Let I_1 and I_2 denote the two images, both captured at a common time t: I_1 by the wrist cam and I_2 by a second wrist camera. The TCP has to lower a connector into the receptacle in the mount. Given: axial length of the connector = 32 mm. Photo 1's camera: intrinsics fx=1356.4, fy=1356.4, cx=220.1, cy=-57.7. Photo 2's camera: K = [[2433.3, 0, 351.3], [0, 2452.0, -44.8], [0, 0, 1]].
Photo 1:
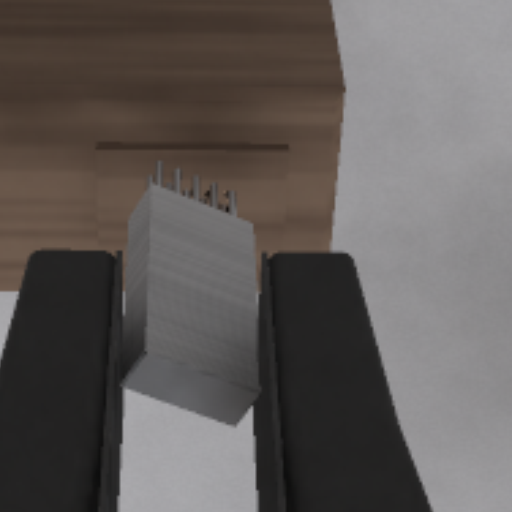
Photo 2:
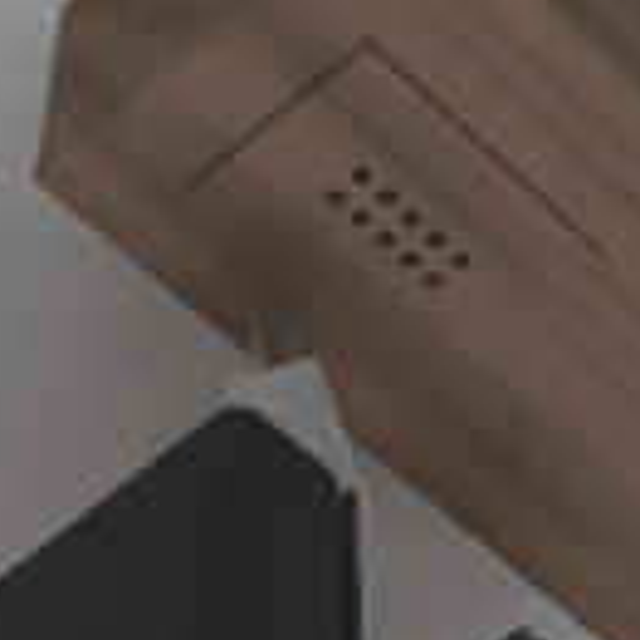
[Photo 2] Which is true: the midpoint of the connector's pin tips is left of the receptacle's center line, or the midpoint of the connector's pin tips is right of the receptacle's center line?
left
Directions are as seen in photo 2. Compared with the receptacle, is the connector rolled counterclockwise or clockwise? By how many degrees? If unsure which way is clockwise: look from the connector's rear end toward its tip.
27 deg clockwise
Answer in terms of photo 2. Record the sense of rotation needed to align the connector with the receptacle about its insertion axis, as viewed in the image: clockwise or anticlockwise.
anticlockwise
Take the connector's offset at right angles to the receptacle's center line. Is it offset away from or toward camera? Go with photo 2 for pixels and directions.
Away
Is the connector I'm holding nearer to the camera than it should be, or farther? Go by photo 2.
It's farther than it should be.
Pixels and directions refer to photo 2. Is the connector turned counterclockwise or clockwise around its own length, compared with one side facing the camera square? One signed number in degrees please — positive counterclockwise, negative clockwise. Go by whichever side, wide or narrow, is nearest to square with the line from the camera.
+17
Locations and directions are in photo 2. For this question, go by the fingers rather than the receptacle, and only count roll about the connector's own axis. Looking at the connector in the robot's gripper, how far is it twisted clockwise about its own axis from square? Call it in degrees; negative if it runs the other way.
+27
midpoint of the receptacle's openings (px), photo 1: (191, 202)
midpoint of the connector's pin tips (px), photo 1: (191, 185)
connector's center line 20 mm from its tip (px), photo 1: (191, 303)
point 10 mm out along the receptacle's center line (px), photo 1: (191, 254)
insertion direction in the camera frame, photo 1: [-0.02, -0.50, 0.87]
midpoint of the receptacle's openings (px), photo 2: (398, 230)
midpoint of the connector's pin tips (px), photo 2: (301, 382)
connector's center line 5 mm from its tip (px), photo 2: (301, 430)
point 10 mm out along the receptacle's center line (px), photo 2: (403, 320)
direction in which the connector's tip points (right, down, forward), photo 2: [-0.02, -0.50, 0.86]
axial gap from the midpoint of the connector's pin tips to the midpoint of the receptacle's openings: 8.1 mm
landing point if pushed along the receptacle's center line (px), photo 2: (301, 308)
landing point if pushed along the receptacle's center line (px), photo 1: (191, 144)
